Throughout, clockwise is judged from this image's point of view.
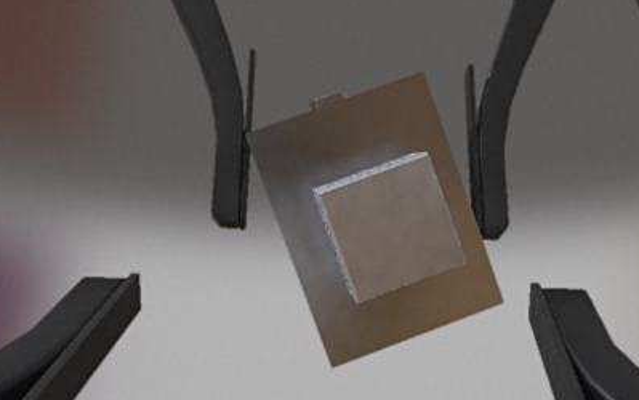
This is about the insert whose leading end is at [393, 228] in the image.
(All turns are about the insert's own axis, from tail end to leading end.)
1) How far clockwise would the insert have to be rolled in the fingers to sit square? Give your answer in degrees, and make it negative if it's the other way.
23
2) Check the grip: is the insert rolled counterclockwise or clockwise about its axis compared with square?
Counterclockwise
